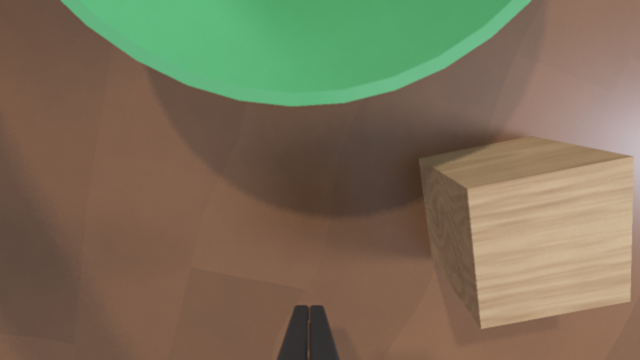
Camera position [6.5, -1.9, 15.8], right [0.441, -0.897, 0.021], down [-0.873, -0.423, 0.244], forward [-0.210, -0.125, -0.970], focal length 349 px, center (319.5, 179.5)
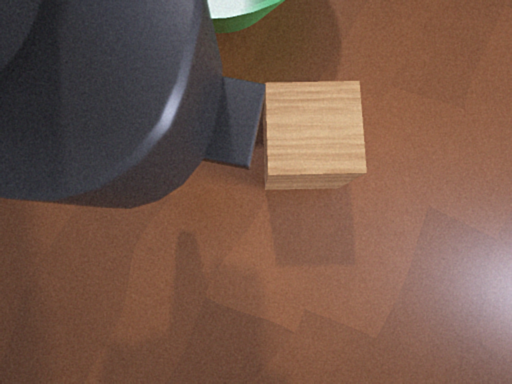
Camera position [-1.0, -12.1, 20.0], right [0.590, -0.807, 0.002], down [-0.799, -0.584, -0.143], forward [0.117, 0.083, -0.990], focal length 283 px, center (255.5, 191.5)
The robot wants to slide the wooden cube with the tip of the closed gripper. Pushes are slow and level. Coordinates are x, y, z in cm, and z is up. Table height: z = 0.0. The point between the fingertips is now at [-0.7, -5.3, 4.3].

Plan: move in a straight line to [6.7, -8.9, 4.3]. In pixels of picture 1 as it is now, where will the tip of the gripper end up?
[498, 179]

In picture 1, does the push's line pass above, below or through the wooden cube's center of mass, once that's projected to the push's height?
Above it

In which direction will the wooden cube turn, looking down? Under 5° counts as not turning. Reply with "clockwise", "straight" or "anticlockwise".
clockwise

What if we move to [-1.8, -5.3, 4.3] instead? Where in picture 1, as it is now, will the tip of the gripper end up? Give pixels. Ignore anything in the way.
[296, 334]
